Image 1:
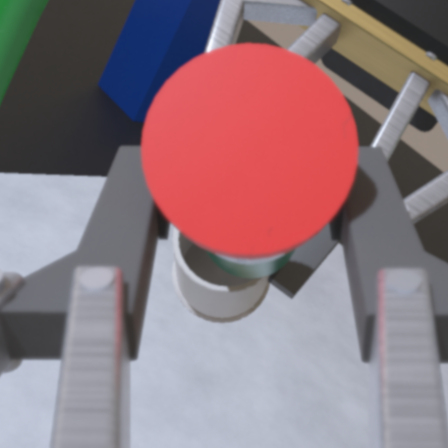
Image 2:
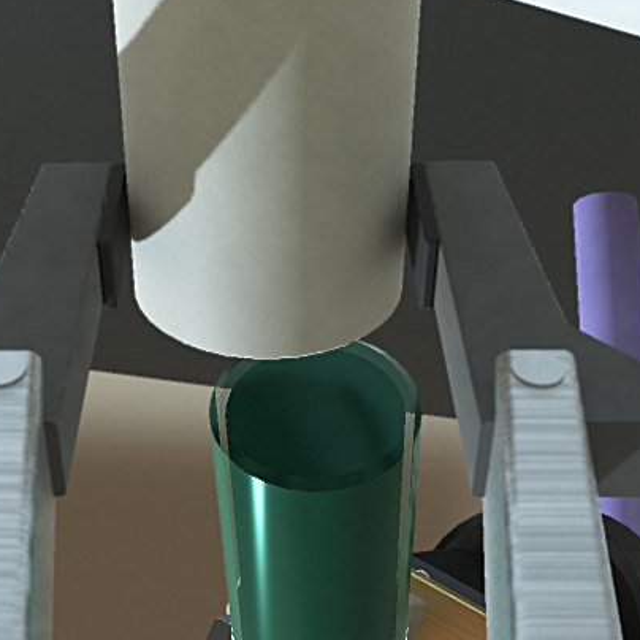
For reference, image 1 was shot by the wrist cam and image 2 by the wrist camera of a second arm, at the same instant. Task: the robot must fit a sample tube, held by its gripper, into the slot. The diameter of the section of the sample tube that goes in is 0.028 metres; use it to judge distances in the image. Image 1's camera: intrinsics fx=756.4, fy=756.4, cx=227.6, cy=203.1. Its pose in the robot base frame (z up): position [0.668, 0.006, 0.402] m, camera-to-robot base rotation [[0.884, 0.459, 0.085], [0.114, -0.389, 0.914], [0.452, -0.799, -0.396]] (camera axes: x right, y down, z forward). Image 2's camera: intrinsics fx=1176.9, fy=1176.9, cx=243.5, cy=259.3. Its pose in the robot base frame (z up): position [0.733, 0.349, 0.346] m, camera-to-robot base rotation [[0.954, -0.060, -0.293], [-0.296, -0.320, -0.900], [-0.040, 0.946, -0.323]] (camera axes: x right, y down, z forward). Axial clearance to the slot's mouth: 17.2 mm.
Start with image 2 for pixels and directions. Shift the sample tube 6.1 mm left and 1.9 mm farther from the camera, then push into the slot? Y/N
No. Tilt the sample tube's tail end 10° closer to the camera, pivoting on its tip. Then make that move, and slide it straight in.
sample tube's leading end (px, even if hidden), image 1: (250, 229)
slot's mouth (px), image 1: (226, 238)
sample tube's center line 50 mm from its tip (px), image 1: (250, 200)
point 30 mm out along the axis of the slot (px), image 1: (231, 209)
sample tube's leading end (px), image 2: (314, 401)
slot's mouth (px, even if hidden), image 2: (267, 282)
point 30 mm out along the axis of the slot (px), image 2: (268, 466)
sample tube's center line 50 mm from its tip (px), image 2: (318, 616)
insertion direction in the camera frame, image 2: [-0.02, -0.86, -0.51]
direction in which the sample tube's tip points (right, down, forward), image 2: [-0.05, -0.76, -0.65]
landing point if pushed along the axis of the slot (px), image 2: (316, 291)
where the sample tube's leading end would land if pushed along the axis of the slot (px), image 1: (246, 245)
